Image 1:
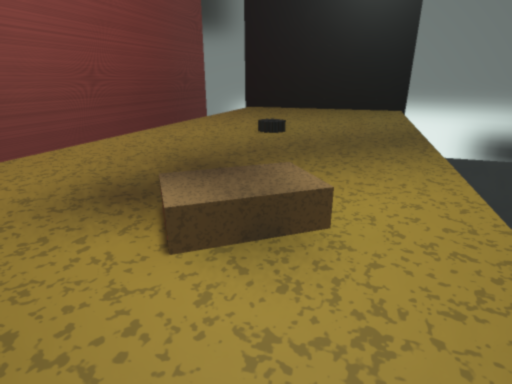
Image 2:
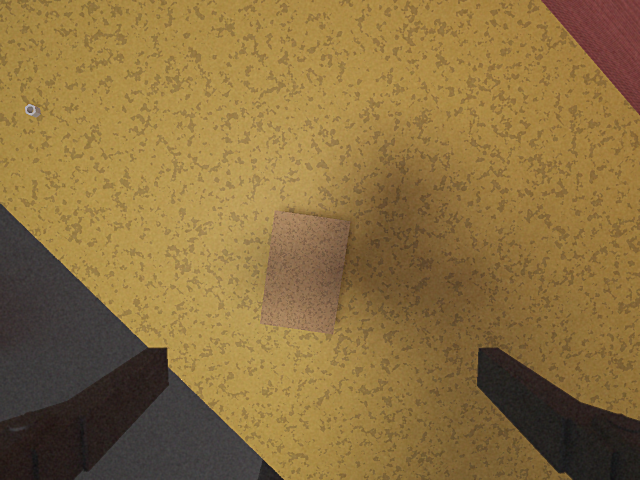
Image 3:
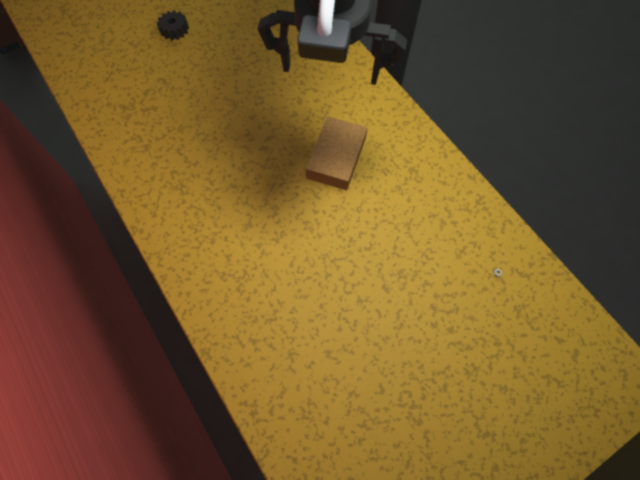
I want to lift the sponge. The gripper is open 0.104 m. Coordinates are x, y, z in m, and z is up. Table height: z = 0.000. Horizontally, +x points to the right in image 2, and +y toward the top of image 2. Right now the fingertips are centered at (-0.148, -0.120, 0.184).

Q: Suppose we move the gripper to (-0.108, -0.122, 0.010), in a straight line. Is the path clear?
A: No
